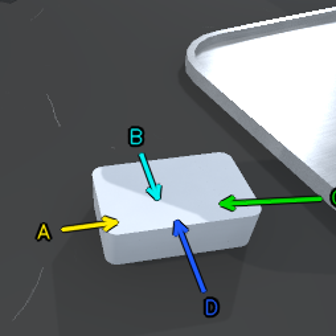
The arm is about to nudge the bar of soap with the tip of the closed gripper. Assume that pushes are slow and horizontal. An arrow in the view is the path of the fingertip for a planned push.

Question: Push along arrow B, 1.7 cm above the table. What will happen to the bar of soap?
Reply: It slides, and turns counterclockwise by about 10° (seen from above).
